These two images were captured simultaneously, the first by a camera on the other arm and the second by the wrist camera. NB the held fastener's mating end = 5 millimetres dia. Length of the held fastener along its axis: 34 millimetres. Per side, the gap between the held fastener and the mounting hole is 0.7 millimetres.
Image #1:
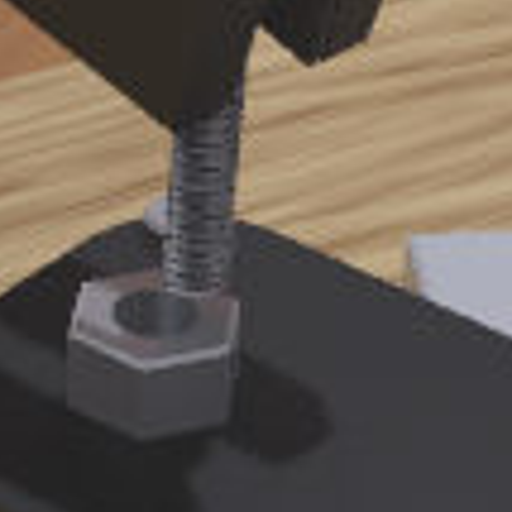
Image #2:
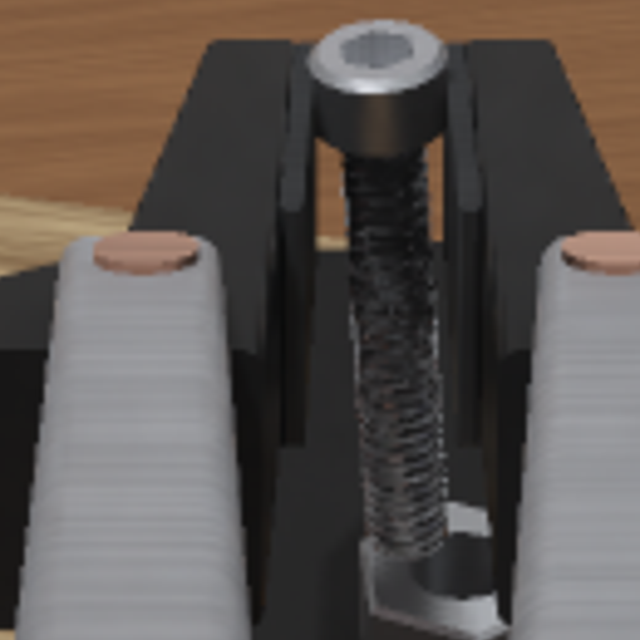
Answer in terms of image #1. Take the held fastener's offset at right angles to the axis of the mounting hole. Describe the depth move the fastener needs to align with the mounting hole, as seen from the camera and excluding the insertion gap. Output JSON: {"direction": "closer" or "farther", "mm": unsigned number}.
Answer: {"direction": "closer", "mm": 1.9}
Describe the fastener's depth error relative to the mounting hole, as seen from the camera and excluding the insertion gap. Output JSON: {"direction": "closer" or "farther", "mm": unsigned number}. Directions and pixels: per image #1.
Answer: {"direction": "farther", "mm": 1.9}
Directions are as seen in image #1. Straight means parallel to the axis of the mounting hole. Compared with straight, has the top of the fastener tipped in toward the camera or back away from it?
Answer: It has tipped 2 degrees back away from the camera.
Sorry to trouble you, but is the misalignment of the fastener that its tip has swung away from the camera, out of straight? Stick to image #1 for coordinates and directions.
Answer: No
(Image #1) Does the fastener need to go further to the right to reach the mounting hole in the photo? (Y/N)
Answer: N
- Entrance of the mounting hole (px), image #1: [155, 313]
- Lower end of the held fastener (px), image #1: [194, 281]
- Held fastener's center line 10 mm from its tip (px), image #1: [204, 159]
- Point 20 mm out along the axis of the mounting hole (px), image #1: [165, 68]
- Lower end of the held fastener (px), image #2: [407, 536]
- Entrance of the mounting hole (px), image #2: [461, 565]
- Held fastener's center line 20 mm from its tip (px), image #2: [390, 256]
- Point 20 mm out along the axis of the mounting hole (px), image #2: [465, 286]
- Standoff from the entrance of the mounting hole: 1.7 mm
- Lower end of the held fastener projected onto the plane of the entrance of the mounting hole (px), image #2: [407, 558]
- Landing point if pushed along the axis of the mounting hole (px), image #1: [193, 301]
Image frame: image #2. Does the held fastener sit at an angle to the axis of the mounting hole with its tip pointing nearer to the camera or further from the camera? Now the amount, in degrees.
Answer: 0 degrees
